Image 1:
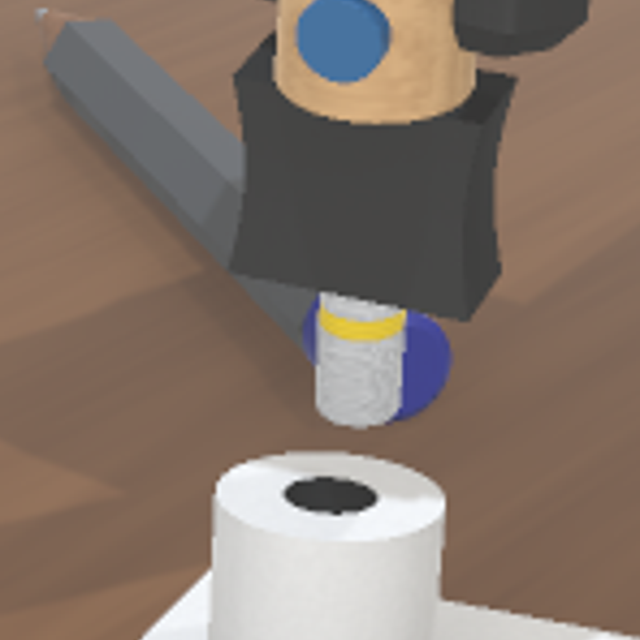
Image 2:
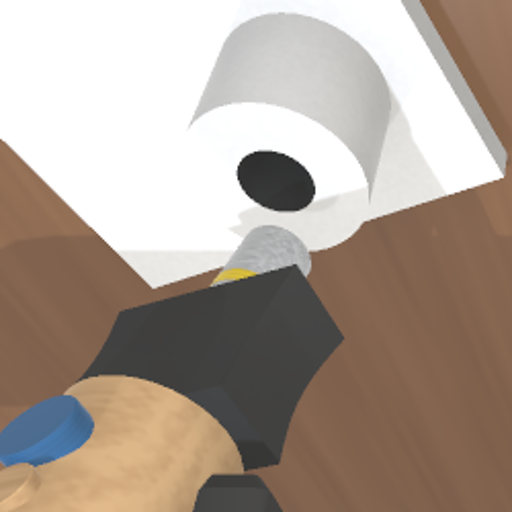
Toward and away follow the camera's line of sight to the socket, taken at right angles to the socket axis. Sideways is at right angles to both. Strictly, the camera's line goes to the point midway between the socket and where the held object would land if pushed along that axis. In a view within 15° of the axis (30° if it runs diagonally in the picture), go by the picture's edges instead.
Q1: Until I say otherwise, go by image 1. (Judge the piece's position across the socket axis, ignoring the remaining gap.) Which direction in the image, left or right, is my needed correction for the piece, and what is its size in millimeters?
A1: Left, 1.5 mm

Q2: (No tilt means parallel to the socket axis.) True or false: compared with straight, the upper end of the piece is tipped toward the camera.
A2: True

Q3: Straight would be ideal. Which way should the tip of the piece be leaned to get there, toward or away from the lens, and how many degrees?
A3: Toward the lens, 11°

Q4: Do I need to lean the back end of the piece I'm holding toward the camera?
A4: No.

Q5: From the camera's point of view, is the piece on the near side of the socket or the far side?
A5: The far side.

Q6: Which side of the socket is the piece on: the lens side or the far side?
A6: the far side
